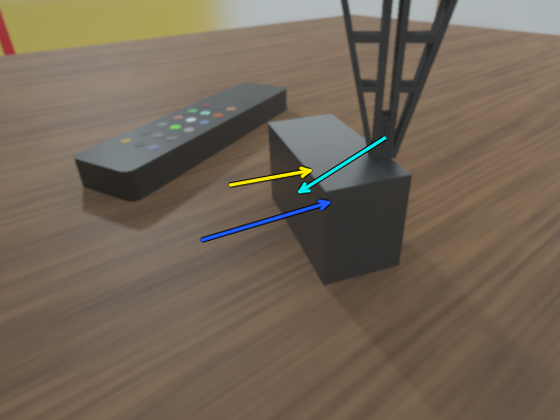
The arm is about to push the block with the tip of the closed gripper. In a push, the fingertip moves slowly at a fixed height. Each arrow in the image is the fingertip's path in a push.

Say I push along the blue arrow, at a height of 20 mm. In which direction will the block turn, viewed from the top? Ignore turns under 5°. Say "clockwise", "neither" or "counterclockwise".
counterclockwise

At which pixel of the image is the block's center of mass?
[327, 188]

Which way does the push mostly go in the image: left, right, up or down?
right
